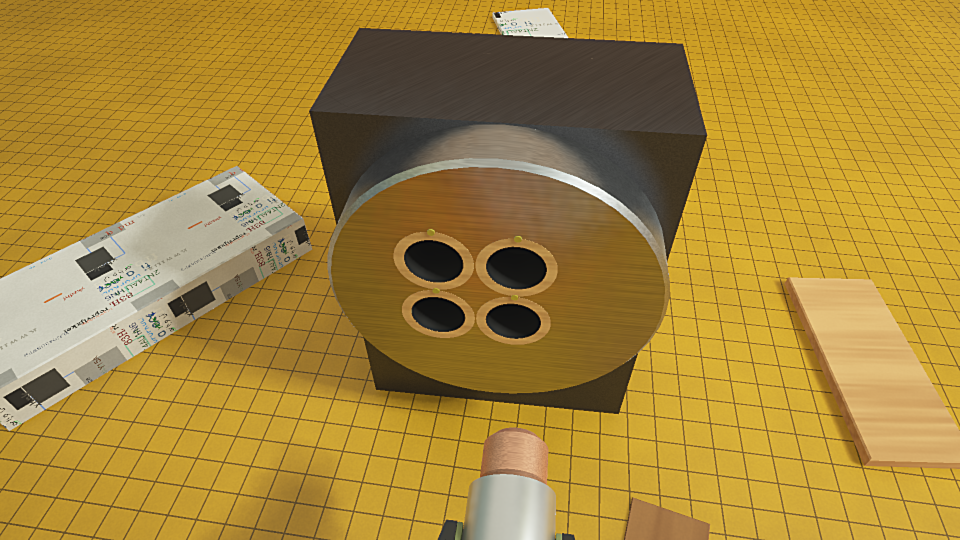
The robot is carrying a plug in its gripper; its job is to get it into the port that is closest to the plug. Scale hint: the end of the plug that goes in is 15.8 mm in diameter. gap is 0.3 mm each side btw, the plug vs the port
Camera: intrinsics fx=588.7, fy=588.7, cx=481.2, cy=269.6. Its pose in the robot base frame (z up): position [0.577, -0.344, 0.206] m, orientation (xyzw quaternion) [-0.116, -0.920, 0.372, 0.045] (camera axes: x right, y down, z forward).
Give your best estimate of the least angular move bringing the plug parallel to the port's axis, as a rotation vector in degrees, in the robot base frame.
[0, 0, 0]

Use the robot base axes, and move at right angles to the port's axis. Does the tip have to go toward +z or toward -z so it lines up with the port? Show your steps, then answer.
Move to the right ≈ -3.8 mm, along [-0.93, 0.36, -0.01]
Move away from the viewer ≈ 1.4 mm, along [0.01, -0.01, -1.00]
z: -3.8 × -0.01 + 1.4 × -1.0 = -1.4 mm
Answer: -z

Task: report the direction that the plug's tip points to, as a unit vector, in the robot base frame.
[-0.36, -0.93, 0.00]

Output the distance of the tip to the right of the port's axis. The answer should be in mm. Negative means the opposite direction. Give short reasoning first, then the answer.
Tip at (516, 438), port at (513, 321)
Gap along the axis ≈ 38.1 mm
Pushed straight in, it lands at (526, 319)
Its miss has a component of 13.0 px to the right
Scale that way ≈ 3.42 px/mm
Offset = 13.0 / 3.42 = 3.8 mm
Answer: 3.8

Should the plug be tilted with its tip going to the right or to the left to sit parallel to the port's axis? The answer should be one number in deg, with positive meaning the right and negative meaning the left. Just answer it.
0

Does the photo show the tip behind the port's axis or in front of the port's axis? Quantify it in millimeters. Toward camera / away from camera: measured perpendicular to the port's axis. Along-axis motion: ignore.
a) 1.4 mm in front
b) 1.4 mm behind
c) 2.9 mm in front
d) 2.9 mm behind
a

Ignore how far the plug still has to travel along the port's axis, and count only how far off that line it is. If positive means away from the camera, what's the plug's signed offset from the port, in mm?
-1.4 mm

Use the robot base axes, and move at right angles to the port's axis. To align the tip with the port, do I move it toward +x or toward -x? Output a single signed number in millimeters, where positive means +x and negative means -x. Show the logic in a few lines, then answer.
Move to the right ≈ -3.8 mm, along [-0.93, 0.36, -0.01]
Move away from the viewer ≈ 1.4 mm, along [0.01, -0.01, -1.00]
x: -3.8 × -0.93 + 1.4 × 0.01 = 3.5 mm
Answer: 3.5

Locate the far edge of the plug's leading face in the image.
(515, 449)

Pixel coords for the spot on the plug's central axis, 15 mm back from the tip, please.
(511, 498)

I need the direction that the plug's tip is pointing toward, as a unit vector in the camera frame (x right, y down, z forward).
[0.12, -0.71, 0.69]

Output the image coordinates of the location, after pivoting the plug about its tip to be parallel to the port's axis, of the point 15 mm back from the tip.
(511, 498)
